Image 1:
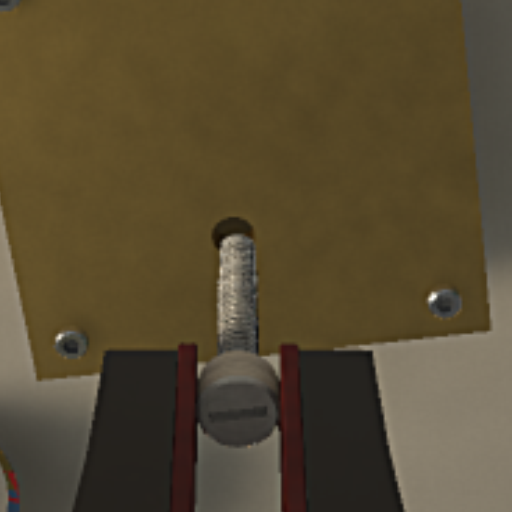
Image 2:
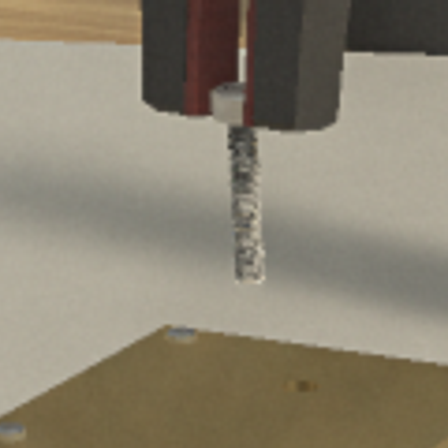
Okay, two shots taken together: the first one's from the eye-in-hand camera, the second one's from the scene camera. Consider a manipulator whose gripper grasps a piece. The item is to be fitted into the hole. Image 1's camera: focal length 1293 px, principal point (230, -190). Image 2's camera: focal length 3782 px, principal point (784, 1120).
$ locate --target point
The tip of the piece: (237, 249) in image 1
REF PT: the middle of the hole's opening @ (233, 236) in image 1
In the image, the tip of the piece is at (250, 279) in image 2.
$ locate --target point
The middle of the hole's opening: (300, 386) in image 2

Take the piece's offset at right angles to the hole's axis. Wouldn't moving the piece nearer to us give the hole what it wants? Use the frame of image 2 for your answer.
No
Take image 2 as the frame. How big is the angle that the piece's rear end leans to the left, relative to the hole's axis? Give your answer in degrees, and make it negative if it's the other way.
1
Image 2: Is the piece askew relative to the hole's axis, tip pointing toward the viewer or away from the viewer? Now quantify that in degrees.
1 degree away
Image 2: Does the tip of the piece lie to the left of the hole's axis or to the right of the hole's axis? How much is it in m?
0.006 m left
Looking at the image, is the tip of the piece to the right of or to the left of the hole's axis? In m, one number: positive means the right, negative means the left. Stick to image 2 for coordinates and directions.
-0.006
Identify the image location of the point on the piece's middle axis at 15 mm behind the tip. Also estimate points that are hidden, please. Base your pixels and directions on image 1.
(238, 339)
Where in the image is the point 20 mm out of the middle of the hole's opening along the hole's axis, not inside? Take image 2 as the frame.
(295, 243)
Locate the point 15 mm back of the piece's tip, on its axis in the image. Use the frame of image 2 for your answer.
(244, 167)
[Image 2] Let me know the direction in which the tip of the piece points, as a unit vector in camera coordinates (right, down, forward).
[-0.02, 0.87, 0.49]
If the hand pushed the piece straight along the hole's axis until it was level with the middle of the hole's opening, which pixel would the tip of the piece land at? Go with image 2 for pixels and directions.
(255, 405)
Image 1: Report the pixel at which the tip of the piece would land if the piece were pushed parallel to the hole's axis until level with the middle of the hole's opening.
(237, 163)
